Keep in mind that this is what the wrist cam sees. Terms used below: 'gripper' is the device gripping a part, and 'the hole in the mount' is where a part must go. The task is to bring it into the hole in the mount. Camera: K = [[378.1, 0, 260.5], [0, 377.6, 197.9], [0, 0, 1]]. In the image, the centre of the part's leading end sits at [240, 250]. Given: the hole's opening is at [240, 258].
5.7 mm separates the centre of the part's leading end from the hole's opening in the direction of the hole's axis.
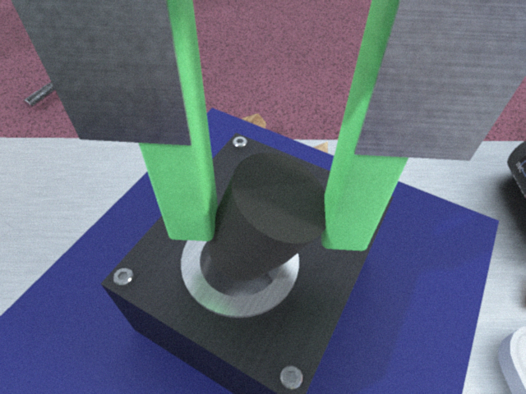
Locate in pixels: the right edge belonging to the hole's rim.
[280, 256]

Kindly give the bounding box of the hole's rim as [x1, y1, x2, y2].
[199, 225, 280, 296]

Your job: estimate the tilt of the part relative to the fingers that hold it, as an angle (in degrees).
22 degrees

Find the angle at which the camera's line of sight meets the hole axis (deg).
29 degrees

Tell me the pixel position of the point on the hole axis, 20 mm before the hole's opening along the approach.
[238, 226]

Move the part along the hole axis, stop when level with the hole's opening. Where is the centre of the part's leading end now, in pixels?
[240, 258]

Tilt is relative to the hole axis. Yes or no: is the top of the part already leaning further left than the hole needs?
no

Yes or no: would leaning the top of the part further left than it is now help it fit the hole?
yes

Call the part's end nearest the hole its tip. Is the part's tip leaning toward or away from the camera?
It's leaning away from the camera.

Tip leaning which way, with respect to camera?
Away from the camera.
